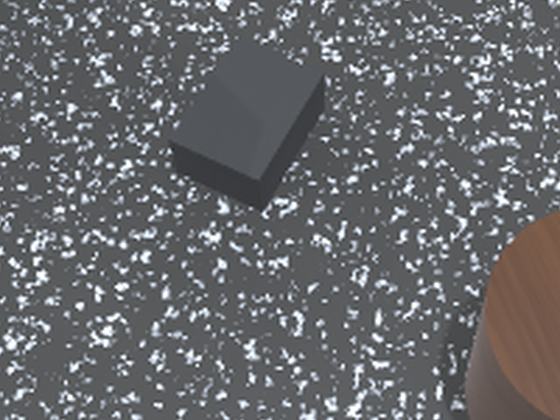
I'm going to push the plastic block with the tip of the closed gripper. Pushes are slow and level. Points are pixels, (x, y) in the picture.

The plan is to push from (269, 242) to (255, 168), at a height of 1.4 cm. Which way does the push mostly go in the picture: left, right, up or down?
up

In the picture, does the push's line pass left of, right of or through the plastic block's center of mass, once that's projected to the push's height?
Through it

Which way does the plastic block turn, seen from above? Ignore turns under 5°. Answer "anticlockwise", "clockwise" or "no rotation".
no rotation
